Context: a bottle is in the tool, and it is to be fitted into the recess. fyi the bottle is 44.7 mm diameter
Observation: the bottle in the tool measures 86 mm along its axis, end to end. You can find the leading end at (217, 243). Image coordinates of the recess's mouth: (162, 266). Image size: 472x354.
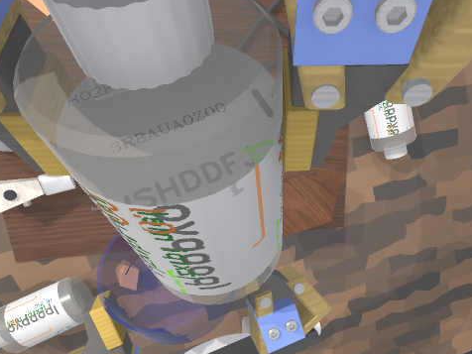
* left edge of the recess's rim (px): (101, 267)
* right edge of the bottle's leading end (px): (276, 242)
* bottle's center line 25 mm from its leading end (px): (203, 203)
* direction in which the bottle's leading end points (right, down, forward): [0.02, 0.46, 0.89]
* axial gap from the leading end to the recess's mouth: 10.8 mm
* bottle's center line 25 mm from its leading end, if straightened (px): (199, 205)
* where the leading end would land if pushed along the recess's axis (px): (223, 255)
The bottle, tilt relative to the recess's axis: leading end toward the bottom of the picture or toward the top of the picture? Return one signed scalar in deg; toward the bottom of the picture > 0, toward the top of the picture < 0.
1
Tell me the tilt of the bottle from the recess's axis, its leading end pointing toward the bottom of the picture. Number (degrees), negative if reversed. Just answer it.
1
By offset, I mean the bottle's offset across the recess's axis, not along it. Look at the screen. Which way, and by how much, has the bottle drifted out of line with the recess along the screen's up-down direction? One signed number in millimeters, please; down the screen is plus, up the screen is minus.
-3.6 mm
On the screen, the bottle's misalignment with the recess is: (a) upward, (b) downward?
(a) upward
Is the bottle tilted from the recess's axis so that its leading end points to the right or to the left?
left
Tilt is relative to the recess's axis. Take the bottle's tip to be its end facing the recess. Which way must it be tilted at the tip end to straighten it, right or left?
right
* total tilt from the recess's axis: 3°
